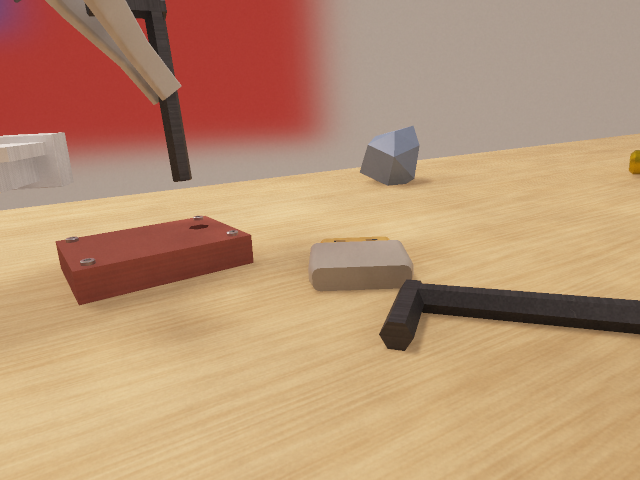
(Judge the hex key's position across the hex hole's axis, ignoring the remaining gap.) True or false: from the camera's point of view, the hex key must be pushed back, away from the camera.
False
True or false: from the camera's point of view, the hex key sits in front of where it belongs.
False
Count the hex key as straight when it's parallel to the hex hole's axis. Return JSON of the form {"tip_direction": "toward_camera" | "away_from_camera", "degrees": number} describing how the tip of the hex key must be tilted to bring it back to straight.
{"tip_direction": "away_from_camera", "degrees": 4}
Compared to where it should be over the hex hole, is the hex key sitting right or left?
left
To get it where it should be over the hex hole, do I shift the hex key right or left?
right
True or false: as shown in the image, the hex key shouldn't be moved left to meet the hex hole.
True
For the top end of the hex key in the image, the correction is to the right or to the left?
right
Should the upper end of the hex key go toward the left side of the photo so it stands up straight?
No
